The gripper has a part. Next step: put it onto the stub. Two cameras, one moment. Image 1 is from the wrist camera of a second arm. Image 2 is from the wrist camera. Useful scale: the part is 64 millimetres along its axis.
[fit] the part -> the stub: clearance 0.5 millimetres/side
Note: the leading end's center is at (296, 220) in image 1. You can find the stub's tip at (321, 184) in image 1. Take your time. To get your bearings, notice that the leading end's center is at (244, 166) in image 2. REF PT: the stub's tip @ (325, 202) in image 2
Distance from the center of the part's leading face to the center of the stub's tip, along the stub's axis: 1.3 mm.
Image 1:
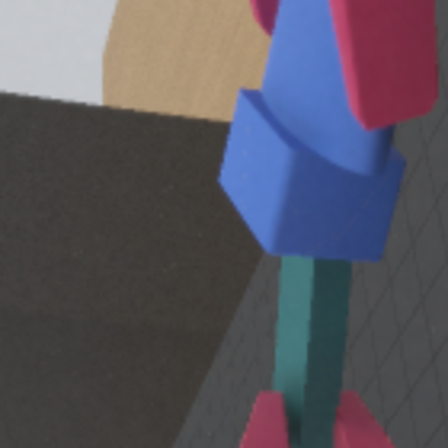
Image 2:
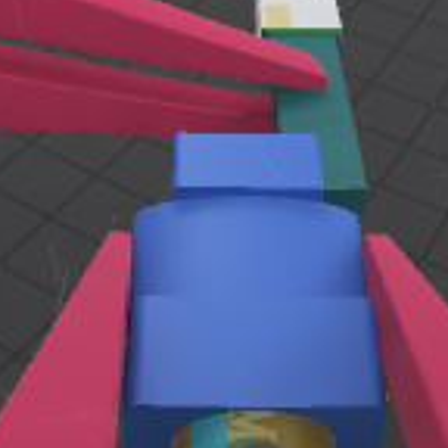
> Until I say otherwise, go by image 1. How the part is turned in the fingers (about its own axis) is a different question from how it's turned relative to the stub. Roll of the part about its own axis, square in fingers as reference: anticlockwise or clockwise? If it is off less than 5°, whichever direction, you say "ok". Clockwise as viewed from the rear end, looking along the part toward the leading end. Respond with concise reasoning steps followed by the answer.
Across its leading end, its midline runs from (239, 215) to (351, 225)
Square in the fingers, that would run from (239, 215) to (351, 225)
So it's rolled about 0°
So: ok

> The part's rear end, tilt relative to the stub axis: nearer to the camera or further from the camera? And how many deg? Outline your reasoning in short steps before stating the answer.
If it were straight, the part would be seen about 66° from end-on
It's seen about 70° from end-on
Its rear end leans 70 - 66 = 4° further from the camera, so its leading end points nearer to the camera
So: 4° further

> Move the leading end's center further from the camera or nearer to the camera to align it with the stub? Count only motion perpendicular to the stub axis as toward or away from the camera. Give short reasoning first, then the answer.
Image 1: leading end at (296, 220), stub at (321, 184)
Image 2: leading end at (244, 166), stub at (325, 202)
Let g be the gap along the axis, d the offset away from image 1's camera, and s the offset to the right in image 1
s ≈ -2.7 mm
In image 1 it looks -4.4 mm out along the axis: 0.93 g + 0.38 d = -4.4
In image 2 it looks -11.3 mm across the axis (right is positive): 0.86 d - 0.52 s = -11.3
Solving: g = 1.3 mm, d = -14.8 mm
So: Further

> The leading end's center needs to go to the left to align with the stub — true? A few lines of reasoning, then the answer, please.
Leading end at (296, 220), stub at (321, 184)
Gap along the axis ≈ 1.3 mm
Pushed straight on, it lands at (295, 231)
Its miss has a component of 22.2 px to the left
Scale that way ≈ 8.3 px/mm
Offset = 22.2 / 8.3 = 2.7 mm
So: No

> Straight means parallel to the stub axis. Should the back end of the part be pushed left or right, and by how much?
Left, 9°

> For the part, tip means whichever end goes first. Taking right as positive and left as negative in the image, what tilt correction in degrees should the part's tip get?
9°
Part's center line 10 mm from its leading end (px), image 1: (315, 140)
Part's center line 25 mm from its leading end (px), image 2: (248, 286)
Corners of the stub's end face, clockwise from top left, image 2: (285, 188), (367, 188), (364, 215), (283, 215)
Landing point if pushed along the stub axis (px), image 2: (244, 162)

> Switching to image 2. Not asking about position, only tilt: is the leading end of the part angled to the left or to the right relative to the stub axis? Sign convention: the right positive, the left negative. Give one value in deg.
1
